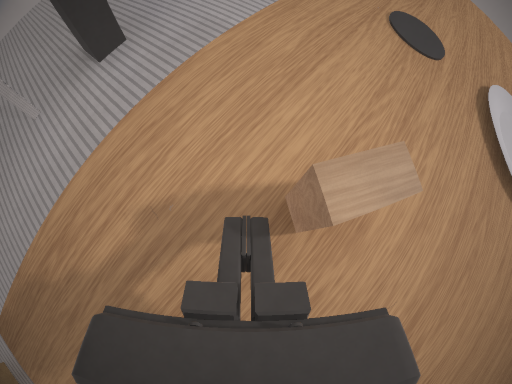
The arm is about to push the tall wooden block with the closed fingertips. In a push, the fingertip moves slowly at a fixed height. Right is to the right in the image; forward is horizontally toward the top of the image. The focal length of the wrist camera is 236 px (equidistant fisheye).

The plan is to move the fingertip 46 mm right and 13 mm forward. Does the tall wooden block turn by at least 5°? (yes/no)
no

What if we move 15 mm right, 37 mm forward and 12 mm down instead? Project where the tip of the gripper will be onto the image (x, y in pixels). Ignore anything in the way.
[268, 168]

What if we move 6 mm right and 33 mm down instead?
[254, 227]

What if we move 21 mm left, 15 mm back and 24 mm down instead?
[215, 247]
